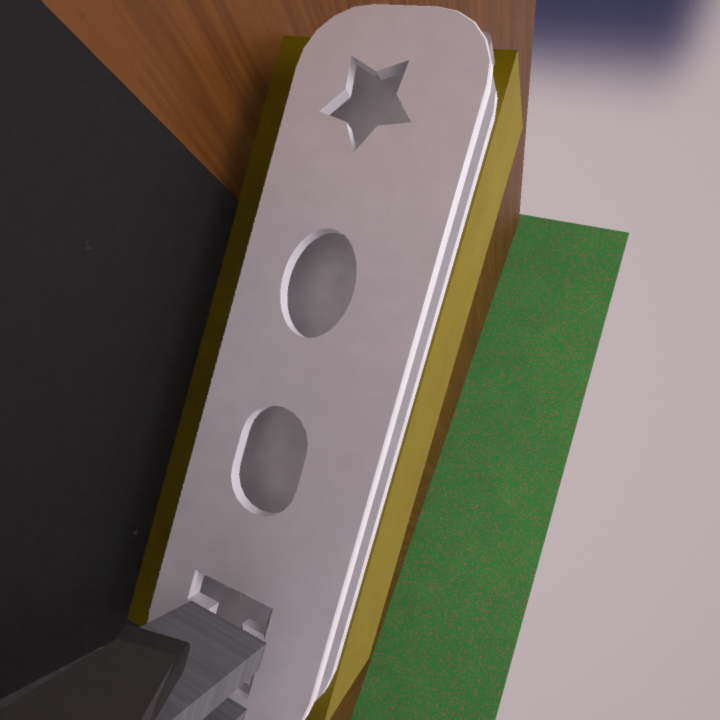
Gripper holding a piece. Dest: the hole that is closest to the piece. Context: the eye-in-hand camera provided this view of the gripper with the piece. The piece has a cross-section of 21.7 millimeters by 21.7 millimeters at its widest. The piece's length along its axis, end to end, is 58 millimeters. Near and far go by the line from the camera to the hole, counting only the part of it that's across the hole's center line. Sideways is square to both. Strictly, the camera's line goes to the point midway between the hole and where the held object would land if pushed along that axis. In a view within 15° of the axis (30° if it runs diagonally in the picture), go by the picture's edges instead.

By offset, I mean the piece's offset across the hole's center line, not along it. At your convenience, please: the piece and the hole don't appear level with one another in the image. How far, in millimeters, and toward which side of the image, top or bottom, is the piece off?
Toward the bottom, 5 mm
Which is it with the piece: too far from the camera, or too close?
Too close to the camera, 1 mm.
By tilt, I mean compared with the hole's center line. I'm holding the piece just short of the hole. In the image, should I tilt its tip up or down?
Up
